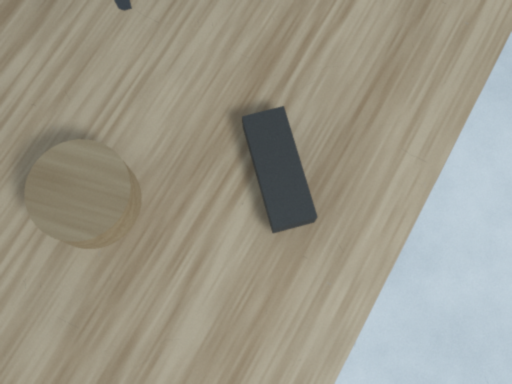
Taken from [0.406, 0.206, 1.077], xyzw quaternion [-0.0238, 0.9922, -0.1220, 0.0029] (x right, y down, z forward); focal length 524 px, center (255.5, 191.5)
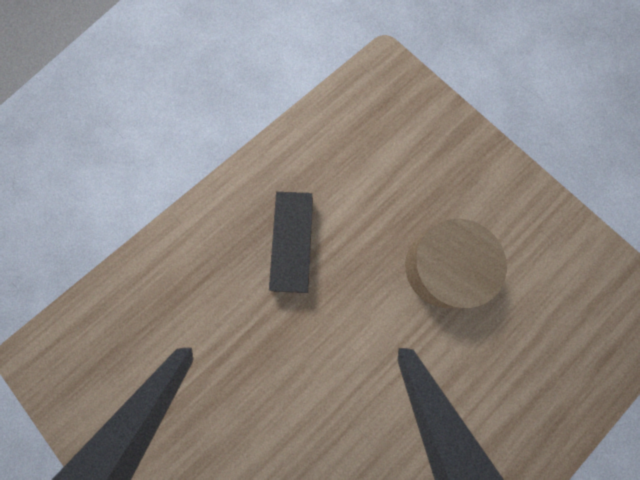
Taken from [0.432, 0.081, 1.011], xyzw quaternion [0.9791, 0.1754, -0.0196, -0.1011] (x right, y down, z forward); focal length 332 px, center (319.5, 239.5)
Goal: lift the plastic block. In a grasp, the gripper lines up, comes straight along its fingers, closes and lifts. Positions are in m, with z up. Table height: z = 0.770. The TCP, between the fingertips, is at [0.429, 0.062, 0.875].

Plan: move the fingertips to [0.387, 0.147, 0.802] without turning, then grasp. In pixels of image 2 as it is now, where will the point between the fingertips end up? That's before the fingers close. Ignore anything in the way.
[291, 189]

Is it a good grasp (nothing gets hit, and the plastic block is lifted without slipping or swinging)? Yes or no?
No
